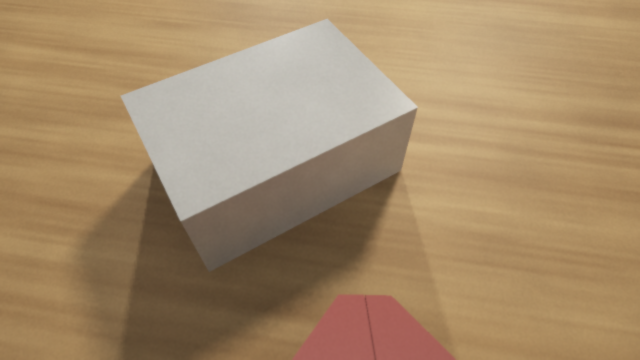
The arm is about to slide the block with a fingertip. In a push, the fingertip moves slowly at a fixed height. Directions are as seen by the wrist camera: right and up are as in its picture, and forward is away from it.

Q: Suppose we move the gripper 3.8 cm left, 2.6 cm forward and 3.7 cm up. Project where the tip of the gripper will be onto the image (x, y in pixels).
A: [232, 157]

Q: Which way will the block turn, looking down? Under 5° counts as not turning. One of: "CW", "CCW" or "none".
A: CW
